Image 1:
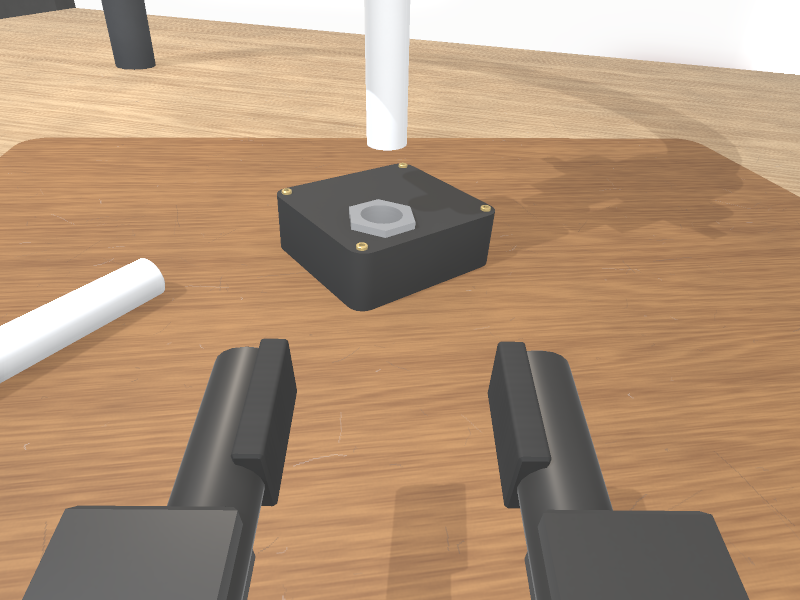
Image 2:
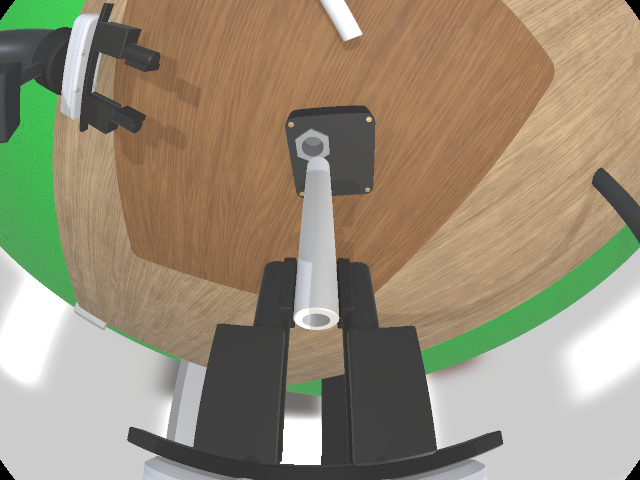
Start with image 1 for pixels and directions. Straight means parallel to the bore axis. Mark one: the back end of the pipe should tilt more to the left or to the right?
right
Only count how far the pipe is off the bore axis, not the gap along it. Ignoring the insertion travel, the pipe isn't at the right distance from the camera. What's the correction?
Bring it closer to the camera.
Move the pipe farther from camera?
No
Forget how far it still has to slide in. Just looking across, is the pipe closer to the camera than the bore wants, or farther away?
farther away
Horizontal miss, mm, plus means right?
1.0 mm
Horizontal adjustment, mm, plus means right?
-1.0 mm
